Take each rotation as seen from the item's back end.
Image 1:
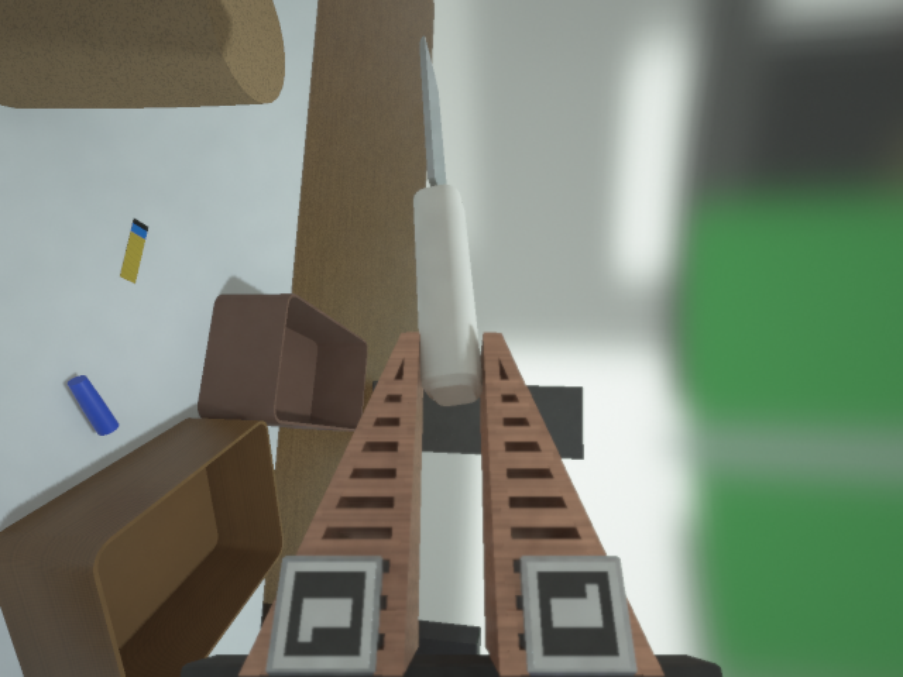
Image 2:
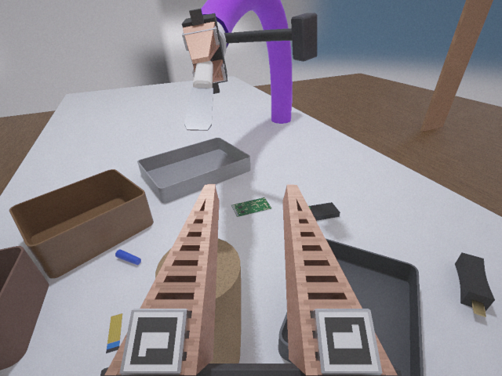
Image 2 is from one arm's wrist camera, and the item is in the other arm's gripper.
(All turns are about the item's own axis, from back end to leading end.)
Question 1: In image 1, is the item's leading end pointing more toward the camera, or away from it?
Away
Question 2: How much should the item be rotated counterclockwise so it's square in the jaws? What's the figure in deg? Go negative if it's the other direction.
-12
